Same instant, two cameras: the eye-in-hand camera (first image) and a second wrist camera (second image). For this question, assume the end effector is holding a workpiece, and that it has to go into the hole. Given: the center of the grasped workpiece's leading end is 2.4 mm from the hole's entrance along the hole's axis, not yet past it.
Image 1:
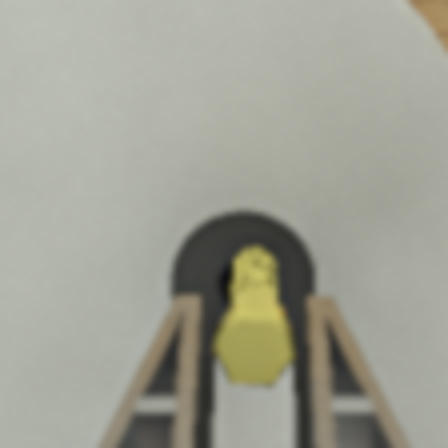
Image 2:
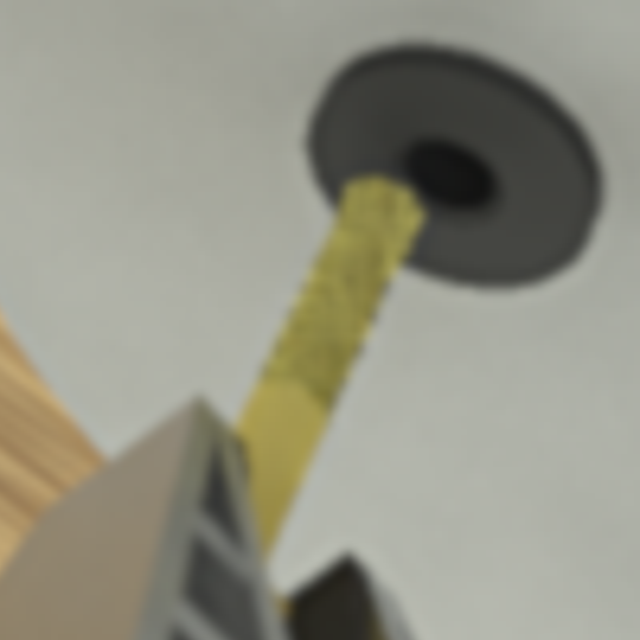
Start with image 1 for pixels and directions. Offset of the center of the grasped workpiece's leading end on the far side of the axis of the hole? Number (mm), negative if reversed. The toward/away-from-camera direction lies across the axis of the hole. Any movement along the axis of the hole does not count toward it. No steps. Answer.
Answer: -3.3

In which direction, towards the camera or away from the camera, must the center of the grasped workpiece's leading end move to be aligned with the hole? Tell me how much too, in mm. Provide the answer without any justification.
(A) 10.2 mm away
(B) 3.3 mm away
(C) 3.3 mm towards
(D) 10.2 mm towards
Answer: B

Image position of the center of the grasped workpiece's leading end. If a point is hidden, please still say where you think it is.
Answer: (254, 266)

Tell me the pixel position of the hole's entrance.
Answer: (243, 286)

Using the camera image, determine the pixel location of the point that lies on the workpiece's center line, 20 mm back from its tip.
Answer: (254, 314)

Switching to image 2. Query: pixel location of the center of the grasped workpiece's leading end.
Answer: (383, 206)

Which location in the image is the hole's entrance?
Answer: (446, 182)

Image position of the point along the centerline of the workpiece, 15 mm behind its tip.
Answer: (300, 385)

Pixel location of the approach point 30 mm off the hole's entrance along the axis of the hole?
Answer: (276, 574)

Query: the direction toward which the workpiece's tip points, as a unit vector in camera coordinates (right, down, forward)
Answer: [0.39, -0.56, 0.73]

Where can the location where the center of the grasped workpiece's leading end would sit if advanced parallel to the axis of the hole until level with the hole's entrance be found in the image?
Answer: (394, 180)

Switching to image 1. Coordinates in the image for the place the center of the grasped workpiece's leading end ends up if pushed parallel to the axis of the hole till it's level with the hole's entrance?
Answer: (254, 261)
